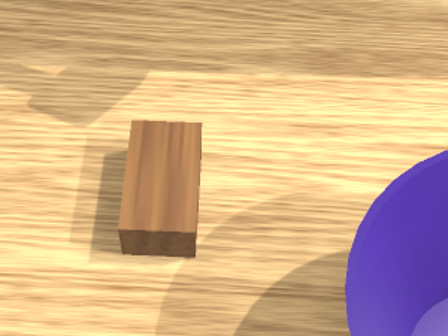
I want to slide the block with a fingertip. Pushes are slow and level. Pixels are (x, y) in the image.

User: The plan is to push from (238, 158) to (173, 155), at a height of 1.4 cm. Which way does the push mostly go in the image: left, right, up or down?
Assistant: left

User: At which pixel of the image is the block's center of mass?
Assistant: (163, 187)

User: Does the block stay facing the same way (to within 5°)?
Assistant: No.
